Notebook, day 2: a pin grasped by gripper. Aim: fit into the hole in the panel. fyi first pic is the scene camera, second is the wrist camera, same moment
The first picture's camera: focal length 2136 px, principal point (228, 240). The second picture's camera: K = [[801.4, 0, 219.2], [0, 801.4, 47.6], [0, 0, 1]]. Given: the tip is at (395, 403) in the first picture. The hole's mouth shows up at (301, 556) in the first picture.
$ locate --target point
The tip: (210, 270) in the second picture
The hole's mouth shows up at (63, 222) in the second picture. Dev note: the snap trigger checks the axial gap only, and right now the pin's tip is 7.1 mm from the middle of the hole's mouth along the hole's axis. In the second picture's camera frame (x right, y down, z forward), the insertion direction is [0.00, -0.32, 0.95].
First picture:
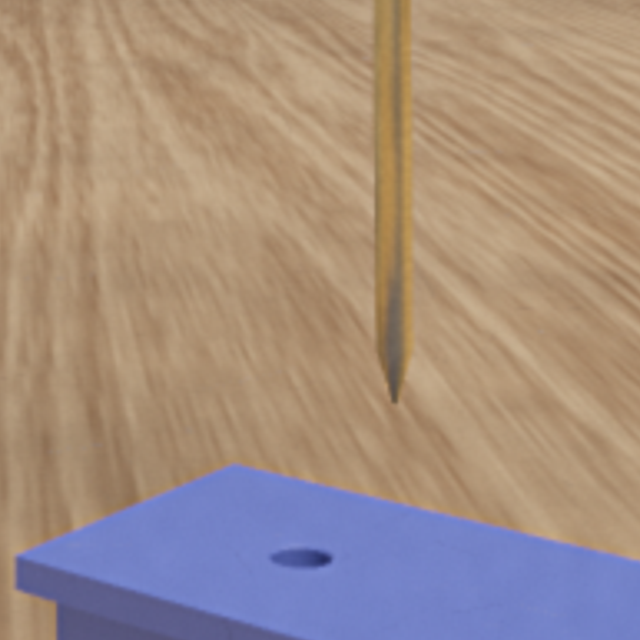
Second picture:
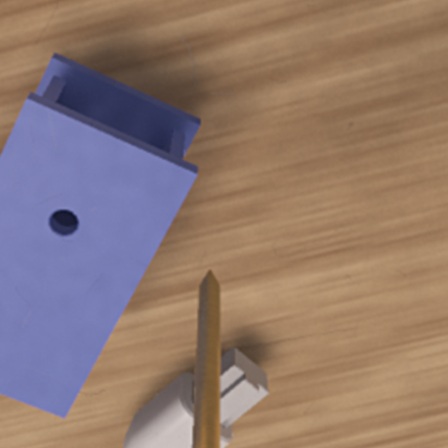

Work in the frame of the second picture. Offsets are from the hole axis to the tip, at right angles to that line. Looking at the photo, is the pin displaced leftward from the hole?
No

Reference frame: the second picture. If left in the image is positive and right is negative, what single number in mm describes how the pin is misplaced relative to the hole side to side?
-29.6 mm

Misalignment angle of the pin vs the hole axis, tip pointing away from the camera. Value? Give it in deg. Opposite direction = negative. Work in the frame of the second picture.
2

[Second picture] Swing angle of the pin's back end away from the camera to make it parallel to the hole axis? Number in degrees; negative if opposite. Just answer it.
2
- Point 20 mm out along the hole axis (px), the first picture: (307, 351)
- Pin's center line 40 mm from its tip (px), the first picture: (392, 26)
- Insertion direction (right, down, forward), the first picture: [-0.02, 0.98, 0.21]
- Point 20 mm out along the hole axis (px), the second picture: (42, 283)
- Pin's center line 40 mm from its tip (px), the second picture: (206, 422)
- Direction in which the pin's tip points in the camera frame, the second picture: [0.00, -0.28, 0.96]
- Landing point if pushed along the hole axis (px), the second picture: (210, 250)
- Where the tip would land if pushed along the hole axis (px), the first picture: (392, 467)
